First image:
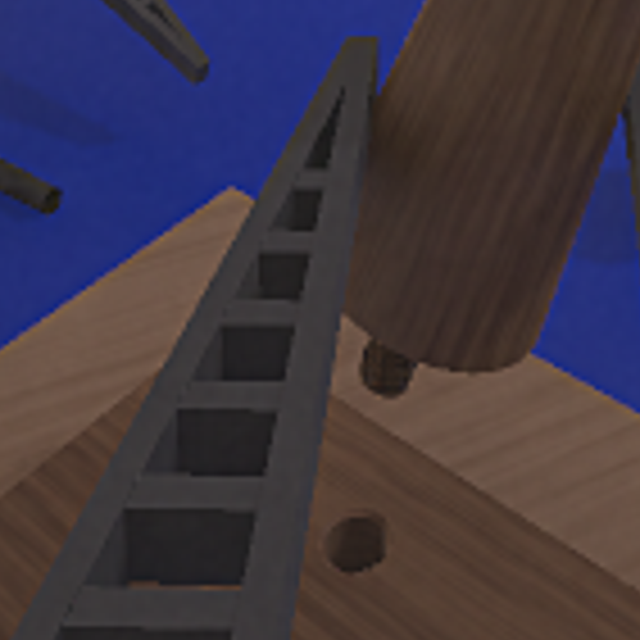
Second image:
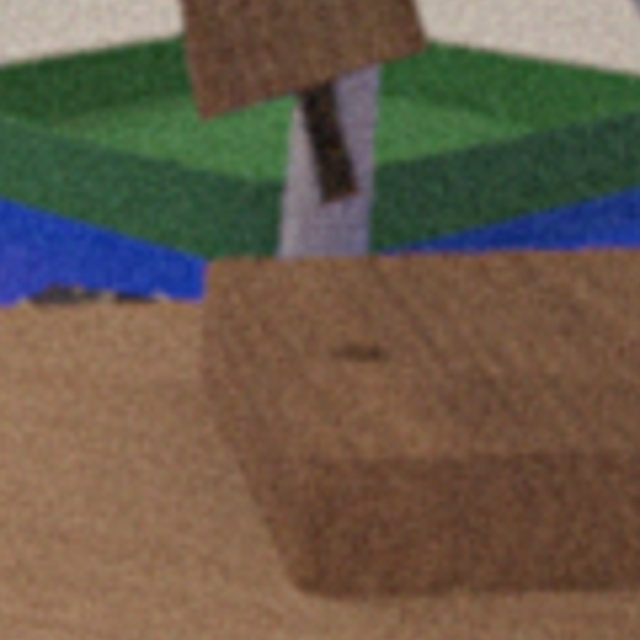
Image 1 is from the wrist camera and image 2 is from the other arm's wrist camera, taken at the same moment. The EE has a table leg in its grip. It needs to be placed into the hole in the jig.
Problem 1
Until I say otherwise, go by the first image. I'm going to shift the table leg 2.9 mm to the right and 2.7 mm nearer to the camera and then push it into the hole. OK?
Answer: Not yet. That move goes the wrong way. Tilt the table leg's upper end 22° to the left and 2° nearer to the camera, pivoting on its leading end. Shift the table leg 2.9 mm to the left and 2.7 mm nearer to the camera. Then guide it straight in.
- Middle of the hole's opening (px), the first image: [355, 539]
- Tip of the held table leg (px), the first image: [381, 378]
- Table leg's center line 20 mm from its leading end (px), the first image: [449, 220]
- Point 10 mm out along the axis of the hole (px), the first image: [355, 462]
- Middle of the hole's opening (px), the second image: [362, 351]
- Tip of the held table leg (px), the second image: [341, 200]
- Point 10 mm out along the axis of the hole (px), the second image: [369, 268]
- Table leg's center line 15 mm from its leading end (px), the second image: [310, 70]
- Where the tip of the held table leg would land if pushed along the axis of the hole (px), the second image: [328, 351]
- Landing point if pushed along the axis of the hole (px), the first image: [382, 516]

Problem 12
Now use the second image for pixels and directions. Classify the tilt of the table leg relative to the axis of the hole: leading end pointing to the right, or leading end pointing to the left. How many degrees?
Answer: 19° right

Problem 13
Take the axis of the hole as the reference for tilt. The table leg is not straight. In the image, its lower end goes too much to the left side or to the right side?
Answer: right
